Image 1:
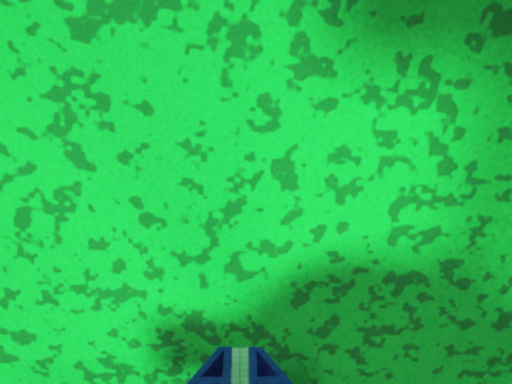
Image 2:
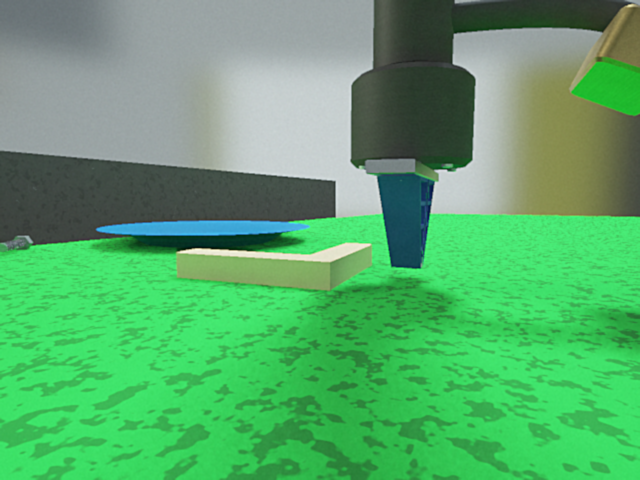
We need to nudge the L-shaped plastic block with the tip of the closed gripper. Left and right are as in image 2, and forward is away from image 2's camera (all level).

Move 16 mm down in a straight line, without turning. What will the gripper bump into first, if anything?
The table
